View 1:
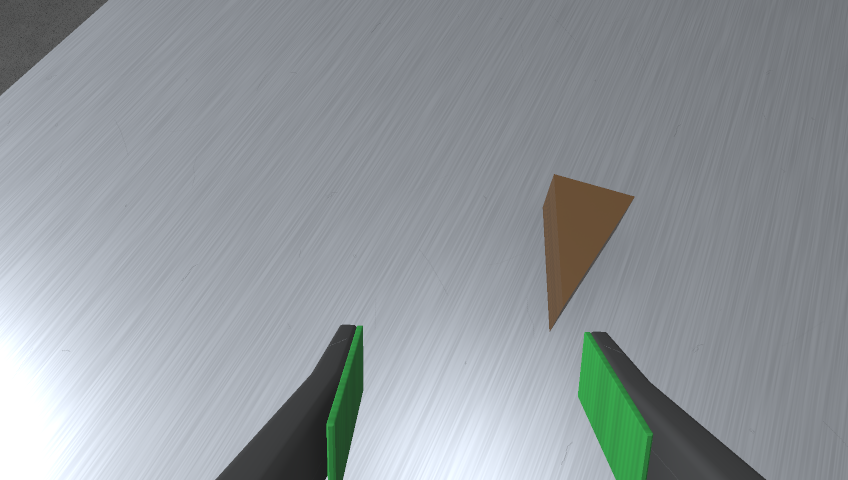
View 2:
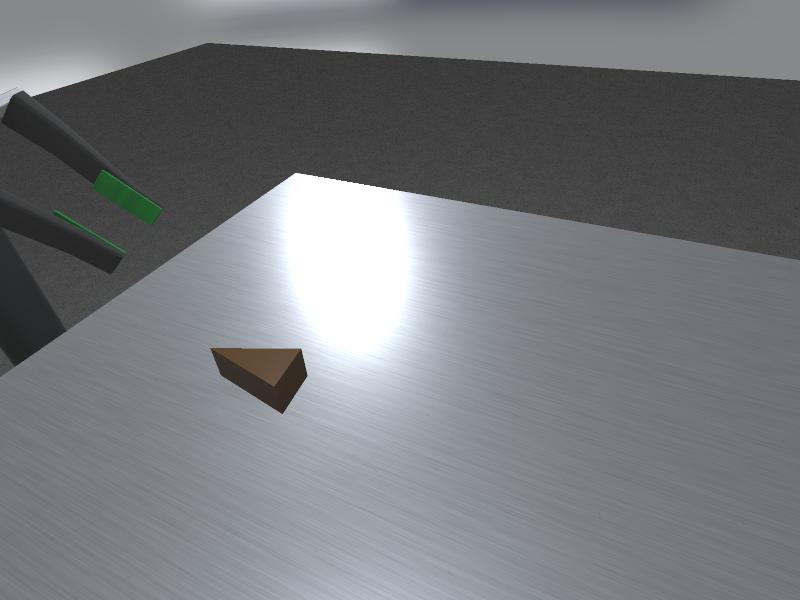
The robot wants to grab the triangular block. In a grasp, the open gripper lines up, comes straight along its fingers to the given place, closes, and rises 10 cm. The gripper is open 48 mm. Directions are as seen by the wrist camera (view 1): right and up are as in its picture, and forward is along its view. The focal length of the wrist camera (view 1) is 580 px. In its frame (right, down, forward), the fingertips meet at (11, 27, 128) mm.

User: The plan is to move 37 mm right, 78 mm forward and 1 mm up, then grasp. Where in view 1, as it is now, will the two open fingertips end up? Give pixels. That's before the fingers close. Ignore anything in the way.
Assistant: (490, 310) and (625, 314)

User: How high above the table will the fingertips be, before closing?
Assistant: 12 mm

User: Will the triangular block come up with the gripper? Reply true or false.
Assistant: true

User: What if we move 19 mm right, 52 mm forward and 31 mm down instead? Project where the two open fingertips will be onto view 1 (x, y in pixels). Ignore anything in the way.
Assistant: (441, 424) and (596, 429)

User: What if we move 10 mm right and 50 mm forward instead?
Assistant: (411, 325) and (568, 329)

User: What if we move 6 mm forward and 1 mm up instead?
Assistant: (366, 349) and (573, 355)

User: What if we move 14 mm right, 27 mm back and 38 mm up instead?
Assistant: (426, 171) and (702, 178)

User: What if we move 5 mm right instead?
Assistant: (384, 358) and (601, 364)

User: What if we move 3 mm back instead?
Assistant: (362, 360) and (584, 367)

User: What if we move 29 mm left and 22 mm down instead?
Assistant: (231, 458) and (447, 465)

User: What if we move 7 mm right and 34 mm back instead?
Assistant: (386, 400) and (682, 408)
